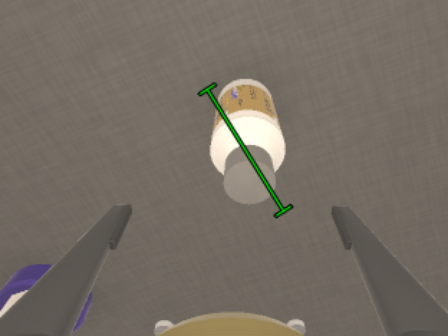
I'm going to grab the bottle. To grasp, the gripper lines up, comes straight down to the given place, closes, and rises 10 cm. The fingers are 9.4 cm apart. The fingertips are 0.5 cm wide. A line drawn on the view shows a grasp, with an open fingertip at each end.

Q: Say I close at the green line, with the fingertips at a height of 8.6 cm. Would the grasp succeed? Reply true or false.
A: true
